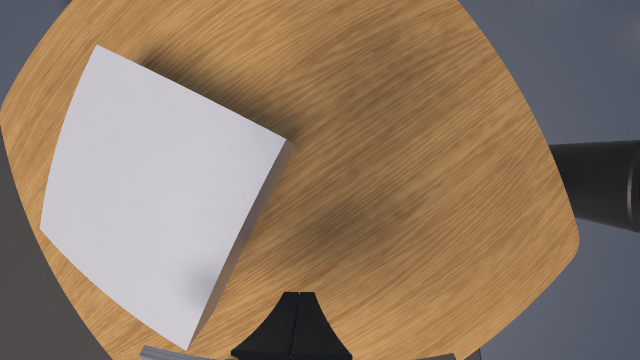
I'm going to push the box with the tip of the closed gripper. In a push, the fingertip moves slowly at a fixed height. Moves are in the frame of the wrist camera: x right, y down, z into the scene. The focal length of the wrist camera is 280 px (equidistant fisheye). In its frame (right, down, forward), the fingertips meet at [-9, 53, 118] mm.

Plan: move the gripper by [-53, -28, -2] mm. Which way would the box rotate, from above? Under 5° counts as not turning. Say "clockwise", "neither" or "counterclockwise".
neither

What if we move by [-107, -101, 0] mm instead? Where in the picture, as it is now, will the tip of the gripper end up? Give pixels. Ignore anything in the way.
[108, 91]

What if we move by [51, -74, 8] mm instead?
[408, 134]

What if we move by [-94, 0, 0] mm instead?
[126, 278]

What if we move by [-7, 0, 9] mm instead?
[285, 289]

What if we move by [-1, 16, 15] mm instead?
[299, 314]
